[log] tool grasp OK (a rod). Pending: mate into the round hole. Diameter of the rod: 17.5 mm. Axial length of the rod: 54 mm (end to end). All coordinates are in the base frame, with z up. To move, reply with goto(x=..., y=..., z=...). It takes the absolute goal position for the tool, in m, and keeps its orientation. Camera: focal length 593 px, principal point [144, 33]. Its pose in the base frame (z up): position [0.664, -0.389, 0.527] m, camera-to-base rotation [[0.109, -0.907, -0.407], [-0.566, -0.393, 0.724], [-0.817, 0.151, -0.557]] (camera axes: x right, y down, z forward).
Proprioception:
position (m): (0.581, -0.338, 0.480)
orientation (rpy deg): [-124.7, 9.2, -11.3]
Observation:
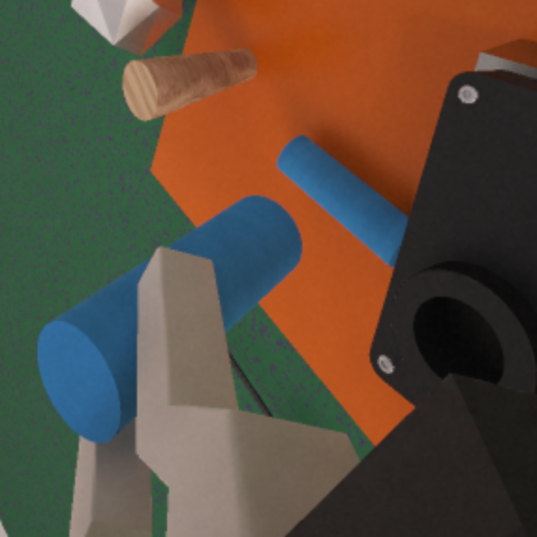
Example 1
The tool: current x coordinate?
0.581
